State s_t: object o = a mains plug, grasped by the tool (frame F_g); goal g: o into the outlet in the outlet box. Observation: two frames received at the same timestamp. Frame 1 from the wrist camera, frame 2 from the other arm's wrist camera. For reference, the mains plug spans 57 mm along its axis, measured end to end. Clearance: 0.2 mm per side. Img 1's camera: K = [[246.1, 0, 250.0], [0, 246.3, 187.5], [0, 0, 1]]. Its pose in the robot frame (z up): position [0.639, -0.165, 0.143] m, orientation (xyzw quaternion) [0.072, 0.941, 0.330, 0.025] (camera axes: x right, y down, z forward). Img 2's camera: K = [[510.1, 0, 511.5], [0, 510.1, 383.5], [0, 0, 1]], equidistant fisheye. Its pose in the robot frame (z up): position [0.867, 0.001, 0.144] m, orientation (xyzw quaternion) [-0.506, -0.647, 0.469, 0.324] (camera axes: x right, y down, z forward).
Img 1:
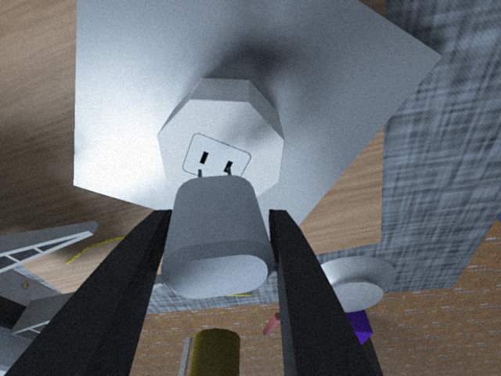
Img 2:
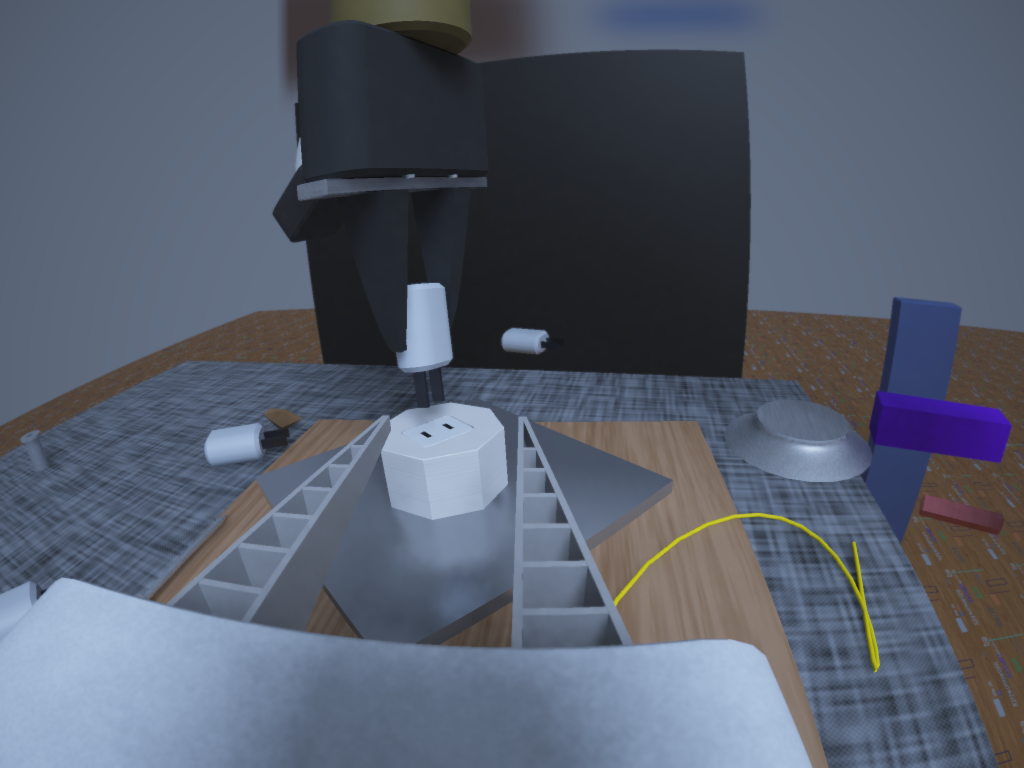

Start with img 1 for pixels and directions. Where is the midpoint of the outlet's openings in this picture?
[216, 162]

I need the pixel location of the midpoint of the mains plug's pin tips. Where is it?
[215, 173]

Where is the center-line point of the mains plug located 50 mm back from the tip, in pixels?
[219, 257]

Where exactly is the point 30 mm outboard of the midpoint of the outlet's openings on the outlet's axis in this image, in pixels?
[208, 202]

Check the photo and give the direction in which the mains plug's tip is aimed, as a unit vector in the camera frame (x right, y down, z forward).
[-0.14, -0.52, 0.84]

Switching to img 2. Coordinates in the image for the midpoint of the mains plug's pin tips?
[431, 404]

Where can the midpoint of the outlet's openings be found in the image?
[437, 430]

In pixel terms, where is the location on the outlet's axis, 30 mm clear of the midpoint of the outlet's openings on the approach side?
[430, 371]

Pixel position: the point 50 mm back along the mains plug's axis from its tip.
[418, 299]

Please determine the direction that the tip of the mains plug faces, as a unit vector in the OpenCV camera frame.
[0.10, 0.98, 0.17]

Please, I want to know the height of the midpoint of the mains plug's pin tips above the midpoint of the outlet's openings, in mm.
12.9 mm

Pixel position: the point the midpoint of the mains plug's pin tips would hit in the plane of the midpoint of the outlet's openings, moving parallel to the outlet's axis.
[434, 428]

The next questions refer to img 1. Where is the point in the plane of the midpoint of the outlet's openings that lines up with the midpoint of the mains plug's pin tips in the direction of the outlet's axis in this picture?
[217, 158]

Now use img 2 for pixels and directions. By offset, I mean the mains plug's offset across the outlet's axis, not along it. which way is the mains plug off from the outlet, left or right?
left

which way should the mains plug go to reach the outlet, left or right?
right

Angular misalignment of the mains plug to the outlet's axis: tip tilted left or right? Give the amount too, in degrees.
Right, 1°

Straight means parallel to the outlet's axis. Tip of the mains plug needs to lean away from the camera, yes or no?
Yes

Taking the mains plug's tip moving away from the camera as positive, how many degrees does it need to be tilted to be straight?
11°

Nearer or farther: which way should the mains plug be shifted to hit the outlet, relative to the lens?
Nearer

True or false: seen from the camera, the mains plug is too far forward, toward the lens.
False

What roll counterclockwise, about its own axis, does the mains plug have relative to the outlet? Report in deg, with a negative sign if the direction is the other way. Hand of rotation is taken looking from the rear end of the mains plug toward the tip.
25

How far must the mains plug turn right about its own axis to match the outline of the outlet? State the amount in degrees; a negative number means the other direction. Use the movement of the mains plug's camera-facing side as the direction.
-25
